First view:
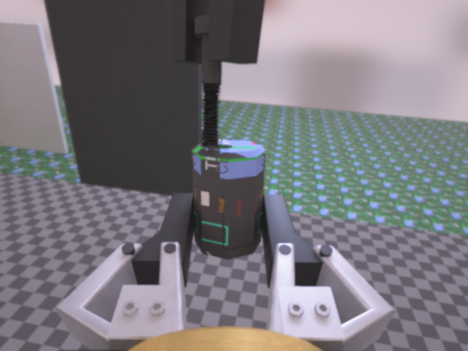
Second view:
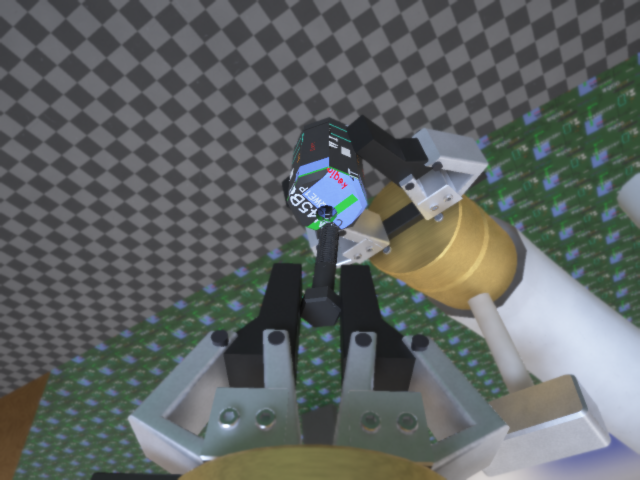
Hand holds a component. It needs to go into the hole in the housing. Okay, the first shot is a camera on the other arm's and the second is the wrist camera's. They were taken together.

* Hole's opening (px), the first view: (222, 146)
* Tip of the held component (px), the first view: (210, 147)
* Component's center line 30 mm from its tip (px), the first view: (211, 68)
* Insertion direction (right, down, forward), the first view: [-0.02, 0.95, 0.31]
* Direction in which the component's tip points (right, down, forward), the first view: [-0.04, 0.98, 0.19]
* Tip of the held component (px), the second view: (329, 232)
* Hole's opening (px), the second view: (326, 214)
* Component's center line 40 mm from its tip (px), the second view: (321, 299)
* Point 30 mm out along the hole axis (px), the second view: (325, 266)
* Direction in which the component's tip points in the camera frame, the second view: [0.09, -0.56, 0.82]
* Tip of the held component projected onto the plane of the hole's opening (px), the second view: (329, 230)
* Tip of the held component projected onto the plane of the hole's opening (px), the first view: (210, 150)
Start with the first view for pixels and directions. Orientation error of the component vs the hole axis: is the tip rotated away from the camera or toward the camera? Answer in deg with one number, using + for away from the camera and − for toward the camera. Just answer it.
-6.8
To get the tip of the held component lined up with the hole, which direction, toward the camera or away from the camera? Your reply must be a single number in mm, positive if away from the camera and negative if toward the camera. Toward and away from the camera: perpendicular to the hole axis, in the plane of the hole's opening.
6.9
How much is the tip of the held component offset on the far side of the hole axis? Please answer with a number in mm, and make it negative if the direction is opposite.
-6.9
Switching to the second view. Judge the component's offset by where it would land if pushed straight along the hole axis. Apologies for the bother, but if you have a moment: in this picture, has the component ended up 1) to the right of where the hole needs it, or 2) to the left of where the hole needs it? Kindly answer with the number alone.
1
